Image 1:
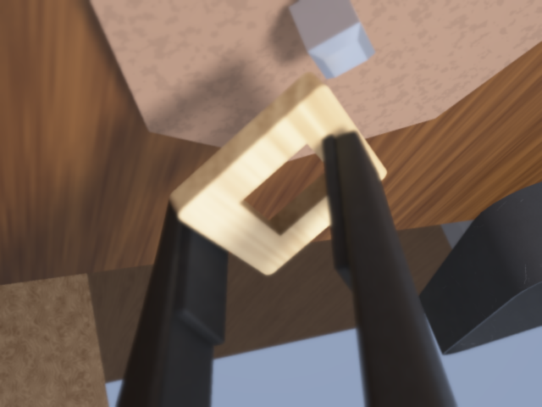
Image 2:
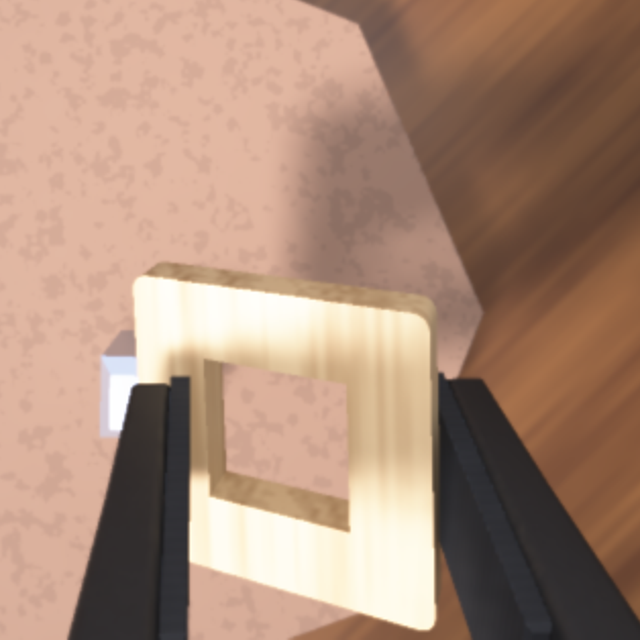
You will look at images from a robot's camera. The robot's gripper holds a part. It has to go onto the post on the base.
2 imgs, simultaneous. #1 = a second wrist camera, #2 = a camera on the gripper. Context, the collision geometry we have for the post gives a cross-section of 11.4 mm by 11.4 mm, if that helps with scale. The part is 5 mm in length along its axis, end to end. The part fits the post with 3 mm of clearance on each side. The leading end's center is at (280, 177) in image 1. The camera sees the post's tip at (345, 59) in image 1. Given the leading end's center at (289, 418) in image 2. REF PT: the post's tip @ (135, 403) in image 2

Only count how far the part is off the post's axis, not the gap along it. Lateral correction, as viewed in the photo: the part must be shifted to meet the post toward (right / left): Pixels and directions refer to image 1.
Right
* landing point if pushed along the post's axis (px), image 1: (260, 120)
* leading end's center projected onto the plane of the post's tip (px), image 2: (292, 374)
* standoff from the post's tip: 14.6 mm
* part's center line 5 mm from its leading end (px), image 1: (292, 192)
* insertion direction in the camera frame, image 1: [-0.29, -0.86, 0.42]
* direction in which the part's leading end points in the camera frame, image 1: [-0.46, -0.64, 0.62]
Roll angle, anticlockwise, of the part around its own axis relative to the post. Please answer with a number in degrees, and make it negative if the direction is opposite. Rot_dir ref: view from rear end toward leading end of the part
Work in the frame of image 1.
0
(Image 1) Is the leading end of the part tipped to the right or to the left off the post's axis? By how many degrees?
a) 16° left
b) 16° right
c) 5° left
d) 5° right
a
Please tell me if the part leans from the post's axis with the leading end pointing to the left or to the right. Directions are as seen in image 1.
left
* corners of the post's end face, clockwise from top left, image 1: (323, 59), (357, 40), (367, 59), (335, 77)
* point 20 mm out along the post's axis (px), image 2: (97, 472)
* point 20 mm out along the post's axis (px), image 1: (382, 140)
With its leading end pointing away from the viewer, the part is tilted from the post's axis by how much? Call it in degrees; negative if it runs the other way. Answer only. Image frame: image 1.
12
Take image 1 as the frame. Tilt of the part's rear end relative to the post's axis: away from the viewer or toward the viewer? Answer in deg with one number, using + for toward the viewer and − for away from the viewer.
12
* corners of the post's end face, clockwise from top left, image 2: (110, 375), (161, 377), (161, 431), (110, 429)
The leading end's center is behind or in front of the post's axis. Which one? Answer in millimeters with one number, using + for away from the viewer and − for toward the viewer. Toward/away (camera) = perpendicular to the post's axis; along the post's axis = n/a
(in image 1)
8.5
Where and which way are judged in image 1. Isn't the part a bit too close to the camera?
No
